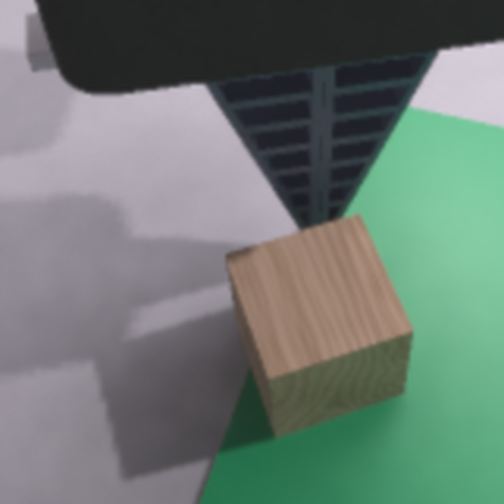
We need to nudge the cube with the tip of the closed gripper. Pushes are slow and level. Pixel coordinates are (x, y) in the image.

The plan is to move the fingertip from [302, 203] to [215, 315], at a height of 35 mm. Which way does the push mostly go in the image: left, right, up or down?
down

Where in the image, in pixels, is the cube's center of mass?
[317, 326]

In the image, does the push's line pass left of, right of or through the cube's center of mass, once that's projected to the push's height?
Left of it

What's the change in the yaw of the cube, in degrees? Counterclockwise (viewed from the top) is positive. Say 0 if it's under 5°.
31
